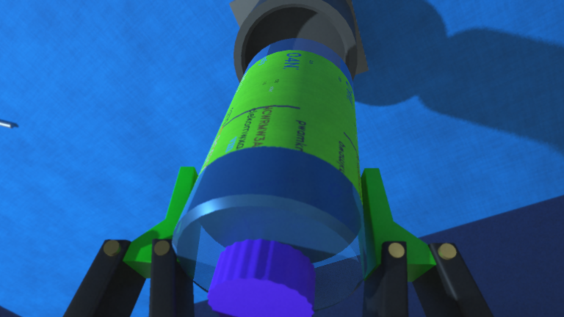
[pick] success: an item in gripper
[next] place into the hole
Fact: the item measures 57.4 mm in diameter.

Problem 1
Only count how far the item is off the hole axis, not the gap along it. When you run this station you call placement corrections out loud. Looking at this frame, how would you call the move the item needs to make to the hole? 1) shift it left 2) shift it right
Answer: 1

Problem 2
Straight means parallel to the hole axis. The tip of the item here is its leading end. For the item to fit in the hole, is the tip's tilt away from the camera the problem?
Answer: No

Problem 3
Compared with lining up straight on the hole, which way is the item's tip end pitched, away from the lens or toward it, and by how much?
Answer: Toward the lens, 2°

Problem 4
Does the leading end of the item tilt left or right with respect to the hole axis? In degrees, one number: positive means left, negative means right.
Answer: 1

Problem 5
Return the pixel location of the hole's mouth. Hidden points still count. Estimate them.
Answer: [293, 64]

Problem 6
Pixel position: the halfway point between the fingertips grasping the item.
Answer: [279, 182]

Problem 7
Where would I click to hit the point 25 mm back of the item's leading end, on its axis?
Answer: [292, 119]

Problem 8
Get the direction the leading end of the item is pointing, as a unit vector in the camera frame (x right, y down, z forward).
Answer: [0.13, -0.69, 0.71]

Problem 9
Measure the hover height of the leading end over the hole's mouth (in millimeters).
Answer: 36.3

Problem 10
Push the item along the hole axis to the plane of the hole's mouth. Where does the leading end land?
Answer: [302, 67]
